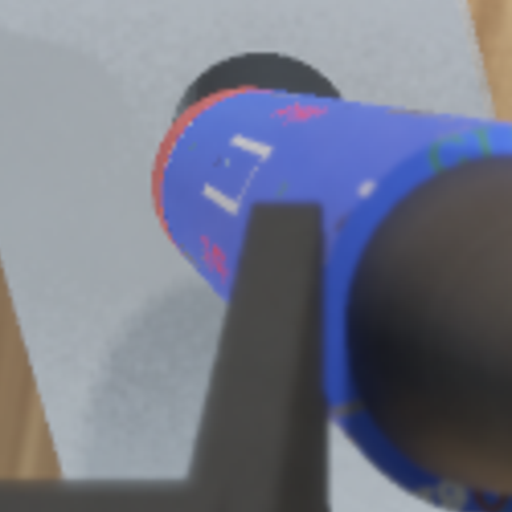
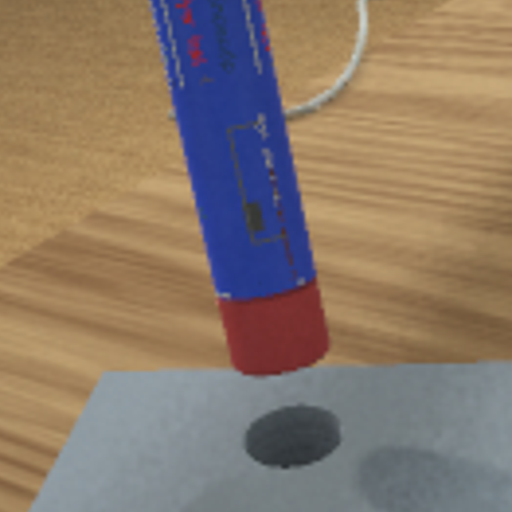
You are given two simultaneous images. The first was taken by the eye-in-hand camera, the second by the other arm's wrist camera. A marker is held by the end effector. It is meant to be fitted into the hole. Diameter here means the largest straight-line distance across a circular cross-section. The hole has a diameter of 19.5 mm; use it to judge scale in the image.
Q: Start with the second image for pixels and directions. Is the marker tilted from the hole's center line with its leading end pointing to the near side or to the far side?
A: Near side
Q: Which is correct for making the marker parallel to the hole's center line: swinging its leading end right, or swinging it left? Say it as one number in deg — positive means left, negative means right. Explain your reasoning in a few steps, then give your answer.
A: Leading end at (282, 359)
50 mm back along its center line: (224, 90)
If it were straight, that would be at (245, 102)
The difference has a component of 18.8 px left
At about 6.0 px/mm, that's 18.8 / 6.0 = 3.1 mm
Its rear end leans asin(3.1 / 50) = 4° that way, so its leading end points right
=> 4
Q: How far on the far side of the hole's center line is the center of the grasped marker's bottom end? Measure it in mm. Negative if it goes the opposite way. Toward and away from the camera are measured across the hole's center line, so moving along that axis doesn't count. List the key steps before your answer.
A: The second image: leading end at (282, 359), hole at (293, 435)
The first image: leading end at (246, 182), hole at (262, 142)
Let g be the gap along the axis, d the offset away from the second image's camera, and s the offset to the right in the second image
s ≈ 0.1 mm
In the second image it looks 14.0 mm out along the axis: 0.8 g + 0.6 d = 14.0
In the first image it looks 4.2 mm out along the axis: 0.24 g - 0.74 d + 0.62 s = 4.2
Solving: g = 17.4 mm, d = 0.1 mm
=> 0.1
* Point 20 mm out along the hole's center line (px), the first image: (243, 188)
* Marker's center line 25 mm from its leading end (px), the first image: (278, 199)
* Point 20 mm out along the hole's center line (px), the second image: (280, 348)
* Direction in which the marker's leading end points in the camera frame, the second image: [0.18, 0.96, 0.23]
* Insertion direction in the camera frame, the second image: [0.08, 0.87, 0.48]
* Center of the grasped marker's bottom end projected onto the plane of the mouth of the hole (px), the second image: (293, 435)
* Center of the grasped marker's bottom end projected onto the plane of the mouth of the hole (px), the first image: (263, 142)
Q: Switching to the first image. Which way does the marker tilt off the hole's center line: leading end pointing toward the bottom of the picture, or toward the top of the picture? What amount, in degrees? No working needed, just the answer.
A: 10° down
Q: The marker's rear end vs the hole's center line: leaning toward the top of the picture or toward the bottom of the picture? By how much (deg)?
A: 10° up
